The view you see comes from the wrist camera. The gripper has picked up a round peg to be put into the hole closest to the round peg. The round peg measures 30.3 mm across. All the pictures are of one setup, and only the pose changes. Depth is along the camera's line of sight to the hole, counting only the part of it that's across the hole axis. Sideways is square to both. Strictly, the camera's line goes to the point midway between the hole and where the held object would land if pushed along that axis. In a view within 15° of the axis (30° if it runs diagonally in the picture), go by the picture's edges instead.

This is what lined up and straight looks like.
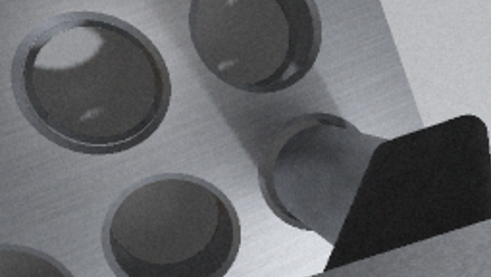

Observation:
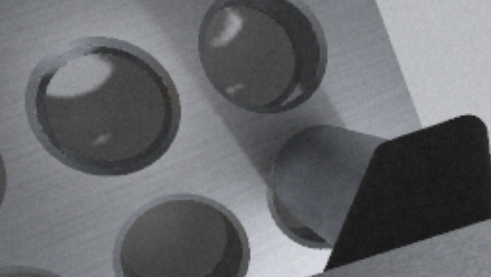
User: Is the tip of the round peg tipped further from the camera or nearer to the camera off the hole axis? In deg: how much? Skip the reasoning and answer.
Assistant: 1° nearer
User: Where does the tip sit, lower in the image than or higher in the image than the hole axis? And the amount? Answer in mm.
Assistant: 4.6 mm higher
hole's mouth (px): (326, 191)

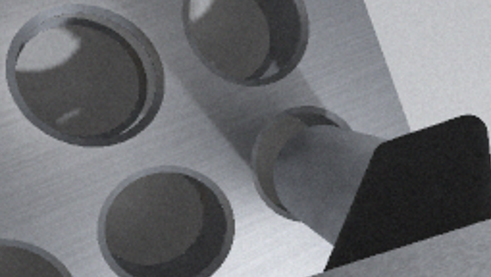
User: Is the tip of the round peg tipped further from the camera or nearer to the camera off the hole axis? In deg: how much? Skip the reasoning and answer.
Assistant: 5° further
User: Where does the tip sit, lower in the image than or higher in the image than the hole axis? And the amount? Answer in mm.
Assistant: 2.2 mm lower
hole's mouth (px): (309, 164)

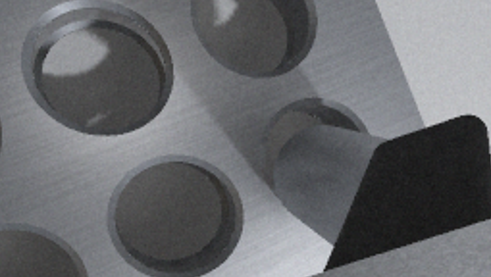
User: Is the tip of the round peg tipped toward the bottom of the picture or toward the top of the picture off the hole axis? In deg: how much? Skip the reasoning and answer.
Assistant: 7° up
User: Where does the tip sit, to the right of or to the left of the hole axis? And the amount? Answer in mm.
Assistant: 1.5 mm left
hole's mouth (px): (318, 156)

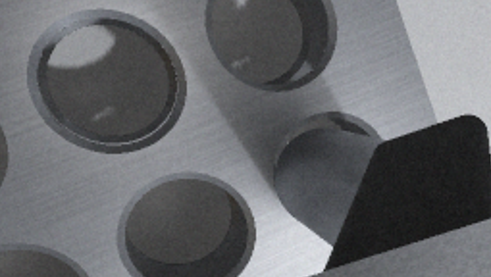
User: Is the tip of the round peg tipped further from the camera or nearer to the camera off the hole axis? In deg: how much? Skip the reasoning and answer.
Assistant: 0°
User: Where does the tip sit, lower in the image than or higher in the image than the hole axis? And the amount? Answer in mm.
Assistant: 2.7 mm lower
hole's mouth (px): (334, 172)

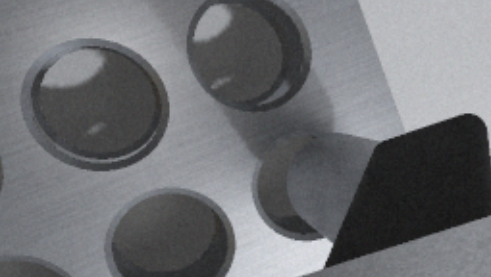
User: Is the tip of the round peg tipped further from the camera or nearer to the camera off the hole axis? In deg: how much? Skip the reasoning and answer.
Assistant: 3° further
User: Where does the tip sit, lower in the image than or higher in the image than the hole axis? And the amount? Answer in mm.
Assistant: 5.1 mm higher
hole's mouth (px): (309, 186)
